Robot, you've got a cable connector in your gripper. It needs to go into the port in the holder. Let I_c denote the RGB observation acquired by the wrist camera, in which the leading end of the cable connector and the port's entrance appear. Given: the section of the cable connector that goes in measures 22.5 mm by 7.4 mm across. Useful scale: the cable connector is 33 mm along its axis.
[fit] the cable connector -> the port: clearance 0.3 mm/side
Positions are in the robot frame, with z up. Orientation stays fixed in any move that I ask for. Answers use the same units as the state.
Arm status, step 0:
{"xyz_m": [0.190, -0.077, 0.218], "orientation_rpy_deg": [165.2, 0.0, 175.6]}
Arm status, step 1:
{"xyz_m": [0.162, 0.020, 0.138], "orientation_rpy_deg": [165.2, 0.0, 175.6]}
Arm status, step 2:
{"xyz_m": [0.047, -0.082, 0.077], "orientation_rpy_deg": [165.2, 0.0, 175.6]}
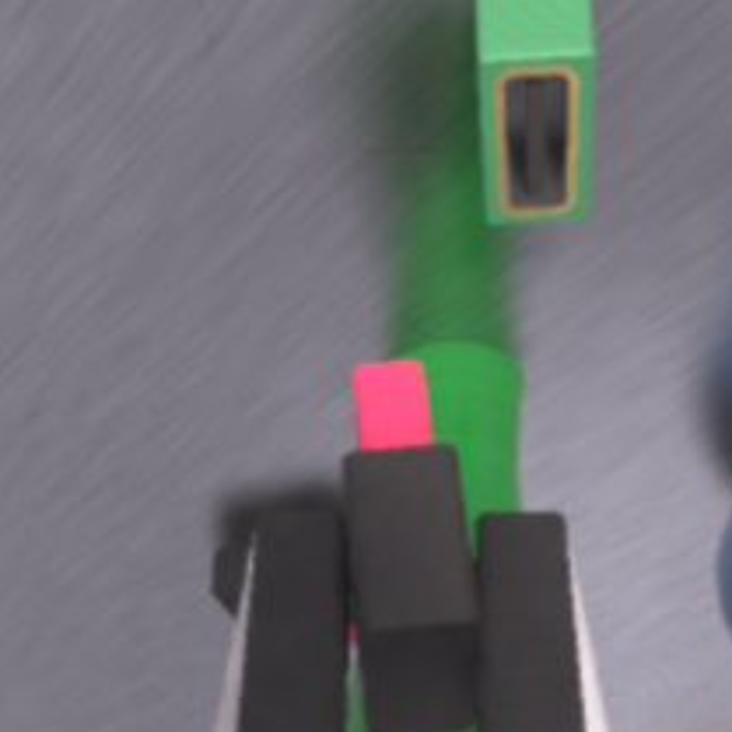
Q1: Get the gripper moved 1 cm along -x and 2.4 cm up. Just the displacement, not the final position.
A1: [-0.010, 0.000, 0.024]
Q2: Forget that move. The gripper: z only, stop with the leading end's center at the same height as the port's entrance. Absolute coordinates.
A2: [0.047, -0.082, 0.034]
